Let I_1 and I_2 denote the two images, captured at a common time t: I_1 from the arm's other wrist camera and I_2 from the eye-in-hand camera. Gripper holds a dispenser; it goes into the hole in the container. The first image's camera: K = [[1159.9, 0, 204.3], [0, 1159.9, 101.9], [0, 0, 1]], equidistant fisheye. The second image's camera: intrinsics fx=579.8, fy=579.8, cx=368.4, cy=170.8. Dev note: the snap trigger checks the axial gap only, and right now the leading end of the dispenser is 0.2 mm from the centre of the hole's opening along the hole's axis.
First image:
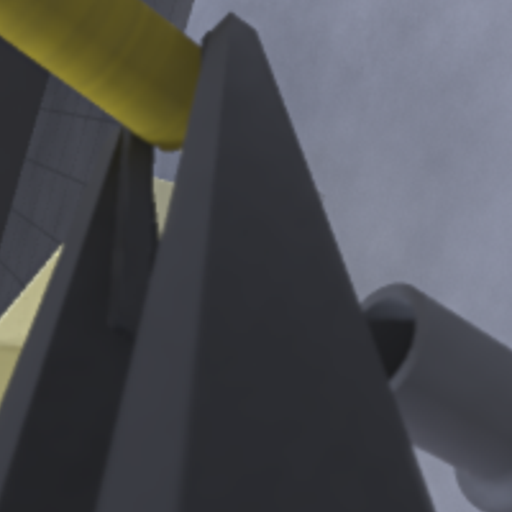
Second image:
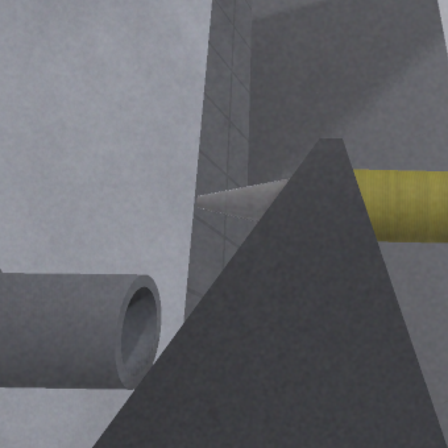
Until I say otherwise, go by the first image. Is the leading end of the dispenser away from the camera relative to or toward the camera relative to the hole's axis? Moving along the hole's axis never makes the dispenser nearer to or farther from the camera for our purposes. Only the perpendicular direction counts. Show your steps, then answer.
The first image: leading end at (318, 200), hole at (375, 345)
The second image: leading end at (198, 201), hole at (140, 330)
Let g be the gap along the axis, d the offset away from the first image's camera, and s the offset downward in the first image
s ≈ -11.7 mm
In the first image it looks 17.2 mm out along the axis: 0.81 g + 0.59 d + 0.03 s = 17.2
In the second image it looks -24.4 mm across the axis (down is positive): -0.95 d - 0.32 s = -24.4
Solving: g = 0.1 mm, d = 29.6 mm
Final answer: away
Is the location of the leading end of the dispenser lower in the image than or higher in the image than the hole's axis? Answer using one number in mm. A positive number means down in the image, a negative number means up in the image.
-11.7
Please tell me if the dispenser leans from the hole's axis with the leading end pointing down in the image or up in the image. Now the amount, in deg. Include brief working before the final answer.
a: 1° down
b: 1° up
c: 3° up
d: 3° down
Leading end at (318, 200)
30 mm back along its center line: (155, 79)
If it were straight, that would be at (149, 88)
The difference has a component of 10.9 px up in the image
At about 7.72 px/mm, that's 10.9 / 7.72 = 1.4 mm
Its tail end leans asin(1.4 / 30) = 3° that way, so its leading end points down in the image
Final answer: d
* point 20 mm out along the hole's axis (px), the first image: (248, 269)
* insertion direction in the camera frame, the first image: [0.77, 0.52, 0.38]
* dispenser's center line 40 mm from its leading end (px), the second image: (402, 206)
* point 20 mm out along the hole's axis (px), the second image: (273, 332)
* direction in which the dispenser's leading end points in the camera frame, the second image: [-1.00, -0.02, -0.02]
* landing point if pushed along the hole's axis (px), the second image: (197, 201)
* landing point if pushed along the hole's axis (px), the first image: (319, 201)
